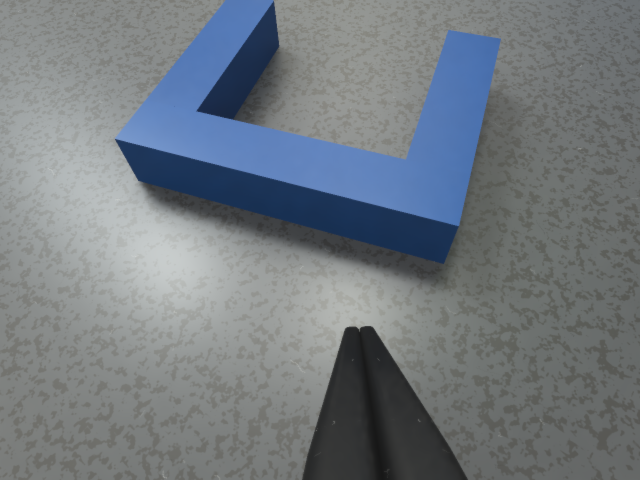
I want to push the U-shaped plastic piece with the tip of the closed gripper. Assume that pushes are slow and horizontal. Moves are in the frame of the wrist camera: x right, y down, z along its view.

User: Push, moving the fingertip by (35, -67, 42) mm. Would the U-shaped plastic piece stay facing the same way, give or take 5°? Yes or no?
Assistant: No

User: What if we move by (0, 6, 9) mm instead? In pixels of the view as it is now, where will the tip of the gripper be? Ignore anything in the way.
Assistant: (357, 349)
